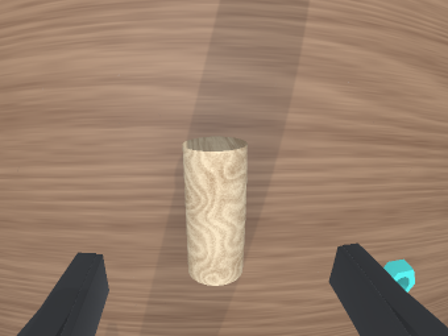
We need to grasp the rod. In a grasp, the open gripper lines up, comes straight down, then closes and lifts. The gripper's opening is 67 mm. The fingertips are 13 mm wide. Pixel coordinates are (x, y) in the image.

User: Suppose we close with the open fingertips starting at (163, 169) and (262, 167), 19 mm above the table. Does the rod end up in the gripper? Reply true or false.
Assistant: true
